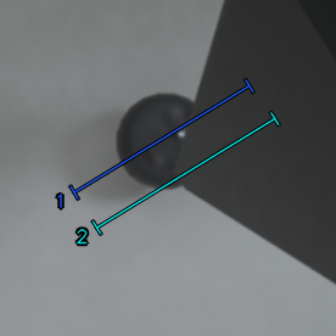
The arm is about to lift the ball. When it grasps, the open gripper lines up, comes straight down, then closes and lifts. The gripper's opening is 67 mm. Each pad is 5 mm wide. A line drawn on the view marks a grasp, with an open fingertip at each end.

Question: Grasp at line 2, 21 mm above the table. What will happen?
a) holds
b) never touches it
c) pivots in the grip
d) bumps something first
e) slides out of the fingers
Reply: e
